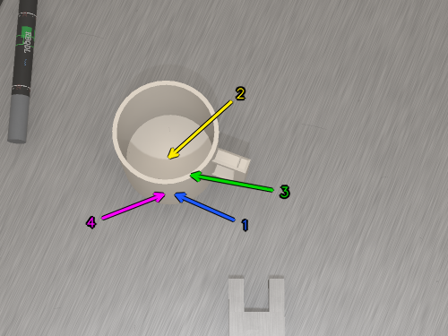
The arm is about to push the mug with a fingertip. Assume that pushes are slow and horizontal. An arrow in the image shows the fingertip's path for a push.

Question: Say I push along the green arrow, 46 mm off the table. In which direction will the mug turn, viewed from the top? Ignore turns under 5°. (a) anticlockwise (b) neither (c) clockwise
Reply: c
